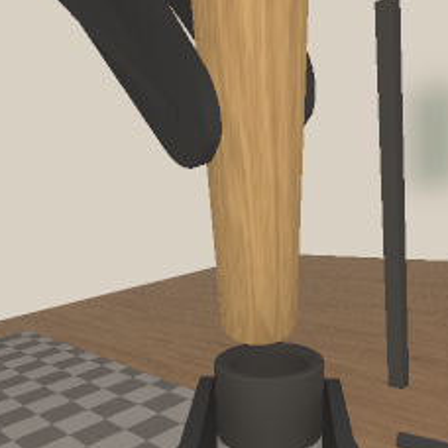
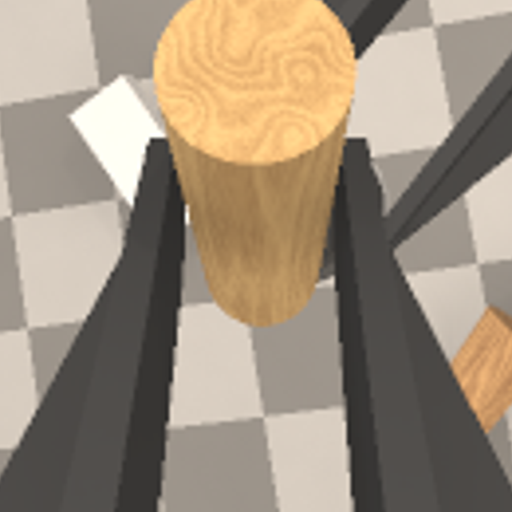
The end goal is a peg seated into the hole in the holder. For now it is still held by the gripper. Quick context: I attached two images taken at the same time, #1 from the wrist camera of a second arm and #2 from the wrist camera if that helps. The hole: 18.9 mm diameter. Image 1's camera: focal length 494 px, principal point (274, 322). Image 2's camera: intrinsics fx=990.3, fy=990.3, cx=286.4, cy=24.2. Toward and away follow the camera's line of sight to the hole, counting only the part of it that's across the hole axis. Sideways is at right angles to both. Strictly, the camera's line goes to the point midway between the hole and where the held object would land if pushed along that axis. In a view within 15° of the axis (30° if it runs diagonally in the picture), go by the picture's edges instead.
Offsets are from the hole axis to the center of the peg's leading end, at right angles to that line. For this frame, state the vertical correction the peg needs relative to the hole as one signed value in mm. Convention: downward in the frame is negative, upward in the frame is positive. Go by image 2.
+7 mm
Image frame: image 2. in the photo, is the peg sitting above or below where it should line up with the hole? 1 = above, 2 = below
2
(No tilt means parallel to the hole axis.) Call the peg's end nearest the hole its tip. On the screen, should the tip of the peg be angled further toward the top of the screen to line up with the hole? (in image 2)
Yes
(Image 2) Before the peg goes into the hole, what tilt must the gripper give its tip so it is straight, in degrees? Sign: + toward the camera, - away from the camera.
+21°
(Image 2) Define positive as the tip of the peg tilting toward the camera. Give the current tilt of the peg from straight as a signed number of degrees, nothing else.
-21
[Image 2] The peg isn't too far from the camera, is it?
Yes, it is.
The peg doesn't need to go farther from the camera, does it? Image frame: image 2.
No, it doesn't.
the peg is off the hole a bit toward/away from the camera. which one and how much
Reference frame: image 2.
away, 6 mm
